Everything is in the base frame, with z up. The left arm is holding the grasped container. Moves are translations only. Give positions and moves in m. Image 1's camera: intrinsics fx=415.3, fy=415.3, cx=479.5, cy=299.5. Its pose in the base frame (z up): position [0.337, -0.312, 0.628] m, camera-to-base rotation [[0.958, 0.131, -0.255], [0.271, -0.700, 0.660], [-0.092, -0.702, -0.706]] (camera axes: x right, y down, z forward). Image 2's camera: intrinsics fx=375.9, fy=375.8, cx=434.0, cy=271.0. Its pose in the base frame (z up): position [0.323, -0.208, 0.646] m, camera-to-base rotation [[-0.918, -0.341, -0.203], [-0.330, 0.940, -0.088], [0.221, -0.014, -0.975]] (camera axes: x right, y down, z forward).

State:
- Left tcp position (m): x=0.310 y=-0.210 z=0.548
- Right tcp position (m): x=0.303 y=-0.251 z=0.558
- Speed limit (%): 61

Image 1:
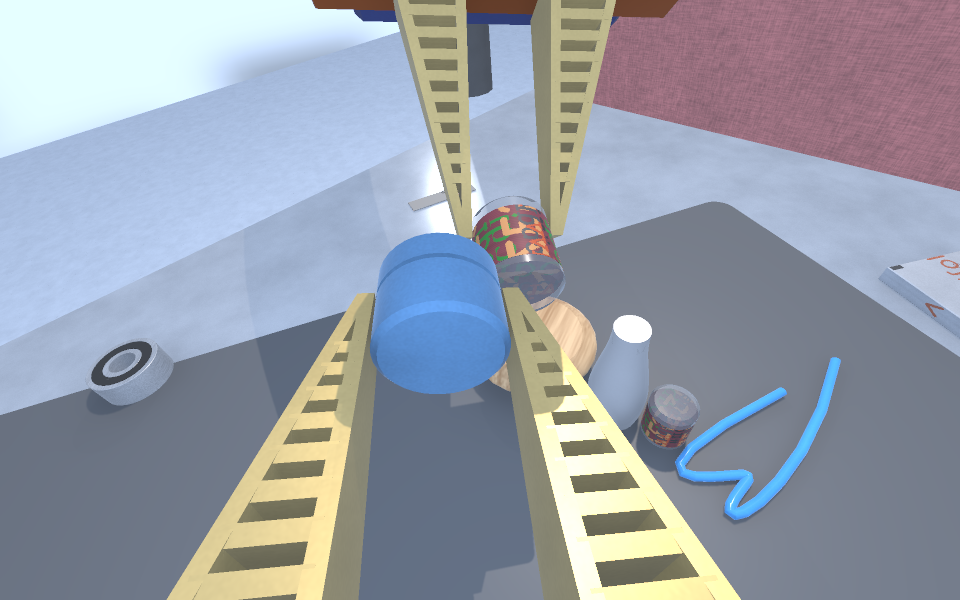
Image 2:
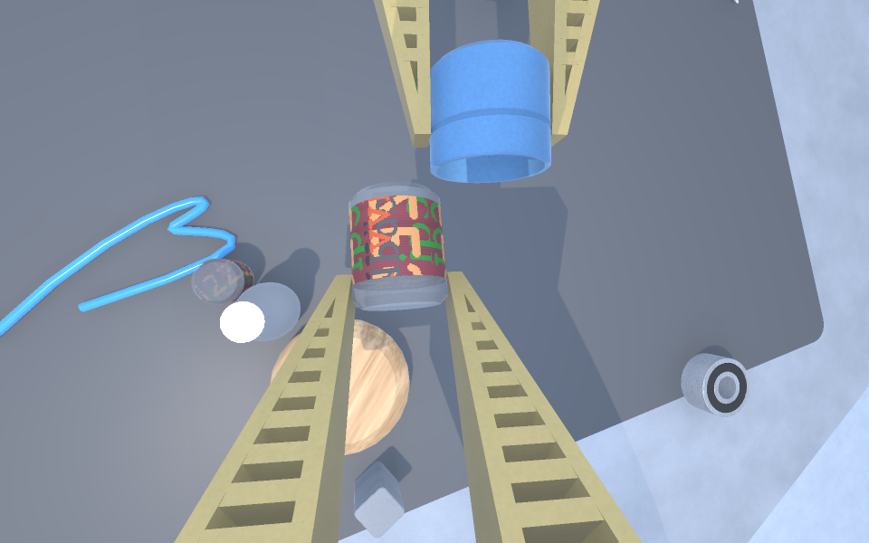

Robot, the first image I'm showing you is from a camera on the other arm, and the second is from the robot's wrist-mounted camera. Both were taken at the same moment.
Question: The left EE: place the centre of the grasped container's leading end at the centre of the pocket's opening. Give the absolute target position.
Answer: x=0.291 y=-0.222 z=0.561
